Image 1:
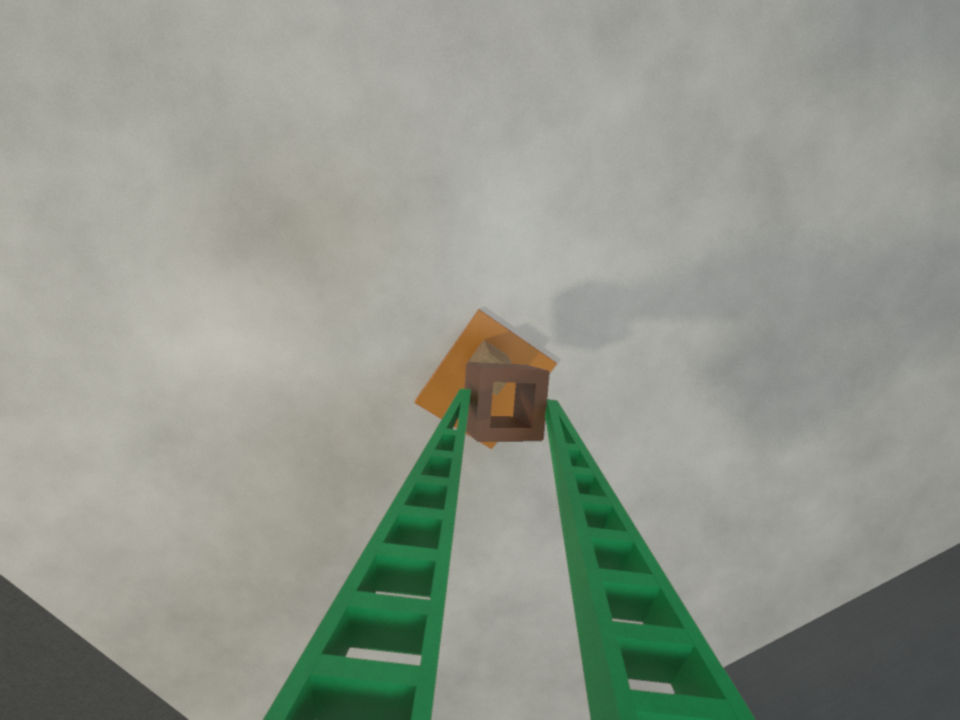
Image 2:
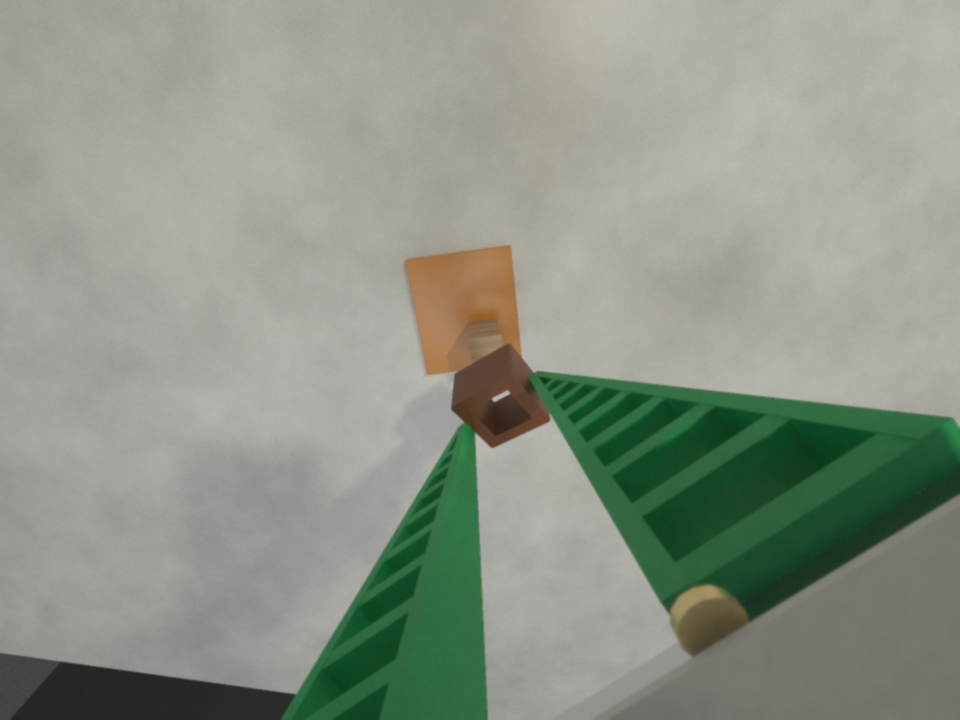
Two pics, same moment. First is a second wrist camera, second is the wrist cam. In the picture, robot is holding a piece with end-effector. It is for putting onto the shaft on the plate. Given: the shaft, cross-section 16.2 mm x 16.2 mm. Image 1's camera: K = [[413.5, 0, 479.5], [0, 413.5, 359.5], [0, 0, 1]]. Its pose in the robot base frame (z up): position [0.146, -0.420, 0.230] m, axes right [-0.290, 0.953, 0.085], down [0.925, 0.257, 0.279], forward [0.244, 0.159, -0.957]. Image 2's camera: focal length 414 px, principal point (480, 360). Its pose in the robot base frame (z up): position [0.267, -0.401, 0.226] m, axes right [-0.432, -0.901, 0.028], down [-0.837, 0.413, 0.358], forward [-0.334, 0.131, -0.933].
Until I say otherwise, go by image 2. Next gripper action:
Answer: Swing the piece's back end 5 deg to the right and 15 deg nearer to the camera, pivoting on its leading end. Twist it 29 deg clockwise, as seen from its back end. Move the piece 4 mm to the left. Then push it straight on.

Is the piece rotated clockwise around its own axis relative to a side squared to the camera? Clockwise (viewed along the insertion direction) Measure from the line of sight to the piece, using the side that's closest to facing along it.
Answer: no

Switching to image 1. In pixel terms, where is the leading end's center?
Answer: (495, 396)

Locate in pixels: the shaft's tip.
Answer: (493, 374)

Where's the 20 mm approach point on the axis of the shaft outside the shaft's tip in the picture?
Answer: (498, 388)

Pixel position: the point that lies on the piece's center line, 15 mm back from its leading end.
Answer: (508, 402)

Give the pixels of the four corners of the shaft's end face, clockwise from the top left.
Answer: (489, 353), (515, 370), (497, 395), (470, 379)

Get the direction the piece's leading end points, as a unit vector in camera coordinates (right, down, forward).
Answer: [-0.30, -0.09, 0.95]

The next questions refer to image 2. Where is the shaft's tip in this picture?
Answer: (486, 352)

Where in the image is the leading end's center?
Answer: (499, 380)

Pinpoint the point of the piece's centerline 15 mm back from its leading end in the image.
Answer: (500, 405)

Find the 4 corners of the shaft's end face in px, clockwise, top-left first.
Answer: (467, 339), (501, 334), (504, 365), (472, 369)

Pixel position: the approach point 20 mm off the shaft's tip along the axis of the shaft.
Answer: (488, 367)

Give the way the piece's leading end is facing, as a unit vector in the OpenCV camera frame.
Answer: [0.01, -0.60, 0.80]

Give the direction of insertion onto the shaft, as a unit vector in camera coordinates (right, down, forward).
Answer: [-0.03, -0.36, 0.93]

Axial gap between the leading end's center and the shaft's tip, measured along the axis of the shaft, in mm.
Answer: 35 mm

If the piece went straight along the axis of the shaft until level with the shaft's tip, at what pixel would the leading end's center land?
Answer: (494, 351)

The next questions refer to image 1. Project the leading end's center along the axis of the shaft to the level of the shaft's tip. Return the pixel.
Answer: (487, 370)

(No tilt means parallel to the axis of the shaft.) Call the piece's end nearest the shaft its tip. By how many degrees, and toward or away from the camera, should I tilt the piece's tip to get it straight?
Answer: 6 degrees, toward the camera.
